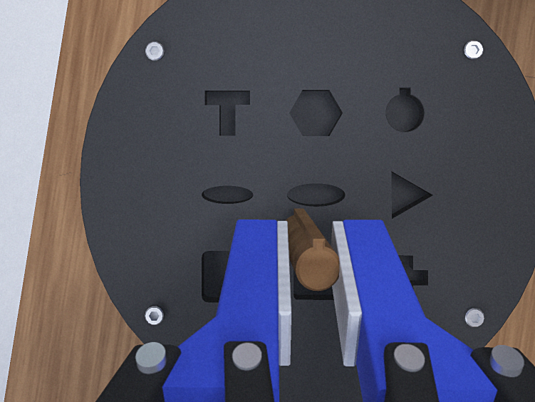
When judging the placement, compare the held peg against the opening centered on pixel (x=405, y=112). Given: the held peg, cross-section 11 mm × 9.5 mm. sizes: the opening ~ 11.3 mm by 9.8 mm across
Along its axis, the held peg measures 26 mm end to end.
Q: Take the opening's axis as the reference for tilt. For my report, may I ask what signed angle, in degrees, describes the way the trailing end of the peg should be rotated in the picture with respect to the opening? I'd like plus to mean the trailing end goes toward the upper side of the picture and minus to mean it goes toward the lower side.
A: +6°

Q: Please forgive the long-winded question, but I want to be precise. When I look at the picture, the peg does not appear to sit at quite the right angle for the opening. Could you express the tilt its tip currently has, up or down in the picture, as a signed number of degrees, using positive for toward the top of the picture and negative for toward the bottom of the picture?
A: +6°

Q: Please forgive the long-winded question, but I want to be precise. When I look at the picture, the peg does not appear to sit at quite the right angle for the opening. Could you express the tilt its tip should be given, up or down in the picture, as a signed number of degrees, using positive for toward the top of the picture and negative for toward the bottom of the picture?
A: -6°

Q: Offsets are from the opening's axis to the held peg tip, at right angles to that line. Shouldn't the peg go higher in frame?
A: Yes

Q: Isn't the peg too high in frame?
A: No

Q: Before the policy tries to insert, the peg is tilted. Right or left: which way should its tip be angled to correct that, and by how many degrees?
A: Right, 7 degrees

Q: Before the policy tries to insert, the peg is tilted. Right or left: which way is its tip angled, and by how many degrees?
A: Left, 7 degrees

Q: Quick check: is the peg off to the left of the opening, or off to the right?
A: It's off to the left.
